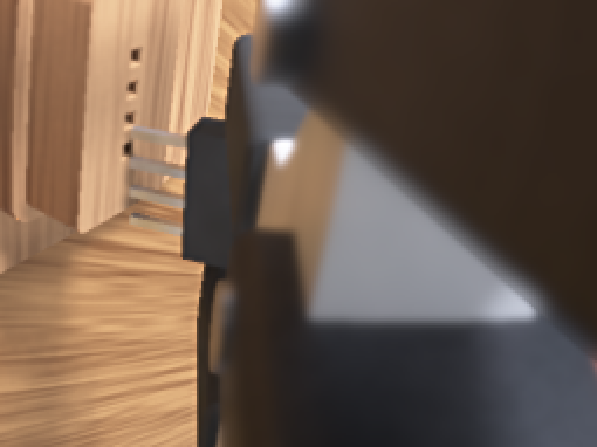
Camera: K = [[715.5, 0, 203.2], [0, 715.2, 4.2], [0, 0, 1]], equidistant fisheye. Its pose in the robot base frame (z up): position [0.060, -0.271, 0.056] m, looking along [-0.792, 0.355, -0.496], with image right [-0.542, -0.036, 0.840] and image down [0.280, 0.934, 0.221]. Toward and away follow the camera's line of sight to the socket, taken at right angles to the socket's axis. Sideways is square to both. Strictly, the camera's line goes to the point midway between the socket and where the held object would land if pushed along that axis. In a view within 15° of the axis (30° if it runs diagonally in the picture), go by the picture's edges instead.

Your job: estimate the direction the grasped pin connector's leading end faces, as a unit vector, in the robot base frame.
[0.24, 0.03, -0.97]

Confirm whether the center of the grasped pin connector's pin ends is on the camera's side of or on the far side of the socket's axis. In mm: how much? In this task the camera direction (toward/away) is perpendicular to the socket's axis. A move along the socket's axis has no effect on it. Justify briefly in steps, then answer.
Leading end at (132, 176), socket at (131, 105)
Gap along the axis ≈ 0.6 mm
Pushed straight in, it lands at (127, 174)
Its miss has a component of 21.8 px away from the camera
Scale that way ≈ 5.0 px/mm
Offset = 21.8 / 5.0 = 4.4 mm
=> Far side, 4.4 mm

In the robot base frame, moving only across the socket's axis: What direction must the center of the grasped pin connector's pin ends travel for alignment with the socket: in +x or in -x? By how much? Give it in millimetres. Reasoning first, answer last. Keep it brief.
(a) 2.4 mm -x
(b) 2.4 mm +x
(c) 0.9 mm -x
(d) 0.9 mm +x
Move down in the image ≈ -7.0 mm, along [0.62, 0.78, 0.00]
Move away from the camera ≈ -4.4 mm, along [-0.78, 0.62, 0.00]
x: -7.0 × 0.62 + -4.4 × -0.78 = -0.9 mm
=> c

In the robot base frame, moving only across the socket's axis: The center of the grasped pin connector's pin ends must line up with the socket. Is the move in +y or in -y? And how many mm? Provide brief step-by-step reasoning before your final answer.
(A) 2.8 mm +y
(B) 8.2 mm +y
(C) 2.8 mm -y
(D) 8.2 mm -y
Move down in the image ≈ -7.0 mm, along [0.62, 0.78, 0.00]
Move away from the camera ≈ -4.4 mm, along [-0.78, 0.62, 0.00]
y: -7.0 × 0.78 + -4.4 × 0.62 = -8.2 mm
=> D

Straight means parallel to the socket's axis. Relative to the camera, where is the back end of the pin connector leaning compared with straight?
Away from the camera

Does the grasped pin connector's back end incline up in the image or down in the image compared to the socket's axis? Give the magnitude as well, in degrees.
Up, 10°

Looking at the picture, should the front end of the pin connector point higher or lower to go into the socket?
higher

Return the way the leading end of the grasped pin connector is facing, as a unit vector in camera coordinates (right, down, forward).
[-0.95, -0.12, 0.30]

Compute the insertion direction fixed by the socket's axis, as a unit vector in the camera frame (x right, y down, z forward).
[-0.84, -0.22, 0.50]

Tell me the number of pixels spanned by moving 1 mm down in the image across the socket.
9.6

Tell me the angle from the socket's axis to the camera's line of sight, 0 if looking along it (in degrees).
57°

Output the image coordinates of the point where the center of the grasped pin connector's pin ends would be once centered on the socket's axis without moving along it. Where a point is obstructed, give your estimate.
(136, 106)
